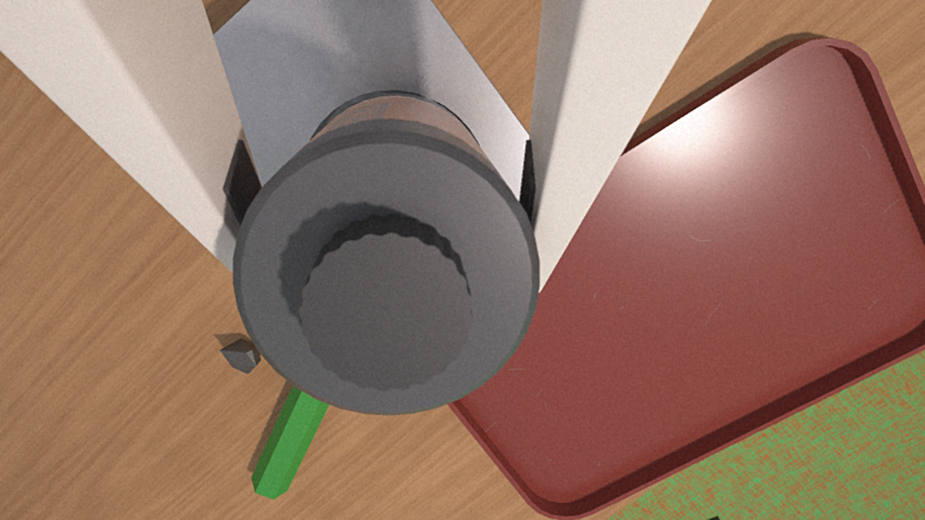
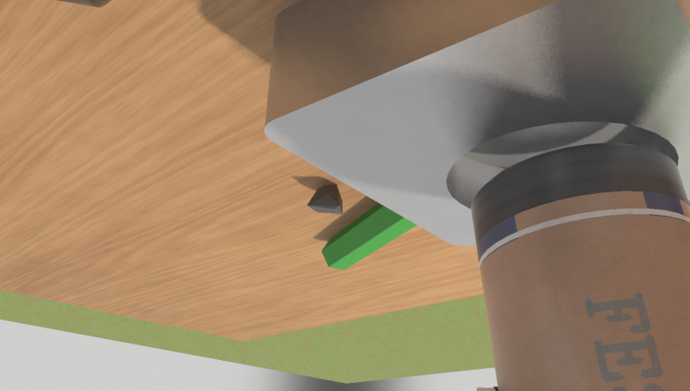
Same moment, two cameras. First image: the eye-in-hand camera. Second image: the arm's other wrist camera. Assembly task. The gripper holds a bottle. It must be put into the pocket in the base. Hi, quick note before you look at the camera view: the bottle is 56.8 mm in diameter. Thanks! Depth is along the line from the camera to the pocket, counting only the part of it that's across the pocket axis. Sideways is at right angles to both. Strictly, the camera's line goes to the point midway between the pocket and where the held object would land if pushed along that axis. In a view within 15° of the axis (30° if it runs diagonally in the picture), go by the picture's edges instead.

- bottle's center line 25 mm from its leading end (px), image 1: (397, 197)
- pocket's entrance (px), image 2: (556, 178)
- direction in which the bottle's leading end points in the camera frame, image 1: [-0.08, -0.33, 0.94]

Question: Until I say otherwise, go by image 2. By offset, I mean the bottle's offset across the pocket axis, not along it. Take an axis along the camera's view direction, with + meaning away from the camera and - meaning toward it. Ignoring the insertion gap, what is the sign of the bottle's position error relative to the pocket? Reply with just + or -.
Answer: -

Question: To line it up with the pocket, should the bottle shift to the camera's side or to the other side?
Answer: the other side
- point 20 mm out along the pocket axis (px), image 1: (388, 202)
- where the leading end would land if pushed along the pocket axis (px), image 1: (400, 175)
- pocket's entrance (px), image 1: (395, 186)
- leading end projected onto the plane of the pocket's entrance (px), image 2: (566, 172)
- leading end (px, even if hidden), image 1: (398, 179)

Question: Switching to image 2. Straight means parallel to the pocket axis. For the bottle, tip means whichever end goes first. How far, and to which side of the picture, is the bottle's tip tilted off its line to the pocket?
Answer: 5° to the left

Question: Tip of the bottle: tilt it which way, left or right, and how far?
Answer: 5° to the right
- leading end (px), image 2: (569, 190)
